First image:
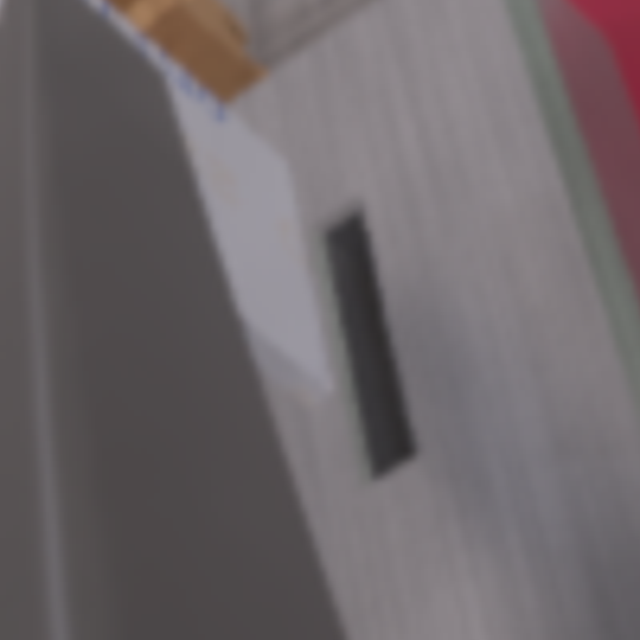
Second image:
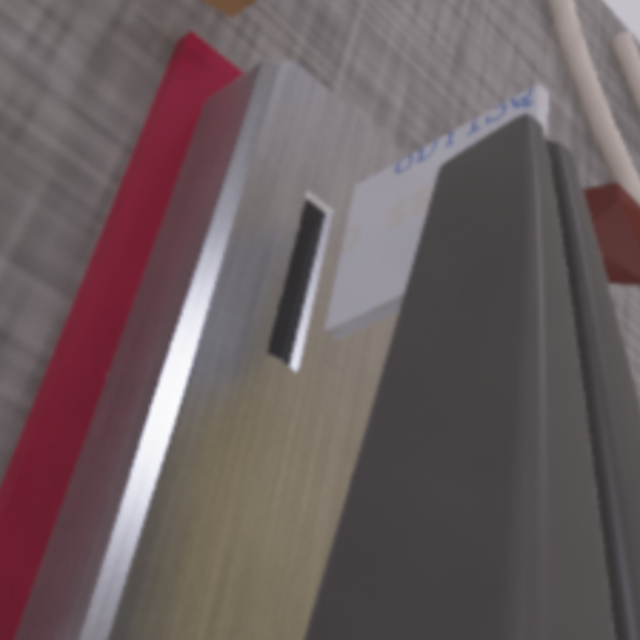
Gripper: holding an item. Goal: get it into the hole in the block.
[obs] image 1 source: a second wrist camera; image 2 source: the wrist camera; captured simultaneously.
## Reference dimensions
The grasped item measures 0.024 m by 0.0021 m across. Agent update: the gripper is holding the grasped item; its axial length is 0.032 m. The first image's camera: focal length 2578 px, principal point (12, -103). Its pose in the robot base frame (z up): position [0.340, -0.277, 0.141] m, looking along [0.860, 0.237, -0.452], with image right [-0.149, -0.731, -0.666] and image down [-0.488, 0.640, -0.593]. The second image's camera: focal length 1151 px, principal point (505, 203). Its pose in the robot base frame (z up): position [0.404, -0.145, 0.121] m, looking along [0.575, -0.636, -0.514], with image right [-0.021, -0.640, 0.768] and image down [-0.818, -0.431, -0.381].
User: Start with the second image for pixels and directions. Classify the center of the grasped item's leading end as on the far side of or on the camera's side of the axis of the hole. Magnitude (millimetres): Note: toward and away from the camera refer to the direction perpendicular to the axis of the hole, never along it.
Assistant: camera's side, 0.3 mm
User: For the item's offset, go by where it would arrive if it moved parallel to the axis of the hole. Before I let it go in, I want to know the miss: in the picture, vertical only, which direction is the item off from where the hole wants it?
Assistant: Down
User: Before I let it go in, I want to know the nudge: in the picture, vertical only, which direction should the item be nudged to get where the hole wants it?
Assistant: Up
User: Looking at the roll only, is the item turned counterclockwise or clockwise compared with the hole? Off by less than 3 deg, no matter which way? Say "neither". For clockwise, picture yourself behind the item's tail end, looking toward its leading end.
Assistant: neither
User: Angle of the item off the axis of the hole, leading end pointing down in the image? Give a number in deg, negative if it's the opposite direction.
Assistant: 0
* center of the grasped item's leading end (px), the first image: (299, 280)
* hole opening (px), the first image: (361, 333)
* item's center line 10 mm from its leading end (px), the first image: (212, 206)
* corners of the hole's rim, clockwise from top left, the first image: (316, 229), (355, 203), (411, 451), (367, 478)
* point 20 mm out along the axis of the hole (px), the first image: (190, 188)
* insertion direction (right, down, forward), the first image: [0.67, 0.59, 0.45]
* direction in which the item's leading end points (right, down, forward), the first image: [0.67, 0.59, 0.45]
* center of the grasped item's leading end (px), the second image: (345, 259)
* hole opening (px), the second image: (302, 276)
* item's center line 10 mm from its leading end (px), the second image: (401, 230)
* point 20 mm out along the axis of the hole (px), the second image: (411, 219)
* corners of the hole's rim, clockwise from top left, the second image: (309, 195), (329, 210), (294, 364), (271, 350)
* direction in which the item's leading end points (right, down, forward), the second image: [-0.77, 0.38, 0.51]
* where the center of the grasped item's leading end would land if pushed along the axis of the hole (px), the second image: (303, 281)
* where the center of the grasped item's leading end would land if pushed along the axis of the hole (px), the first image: (366, 337)
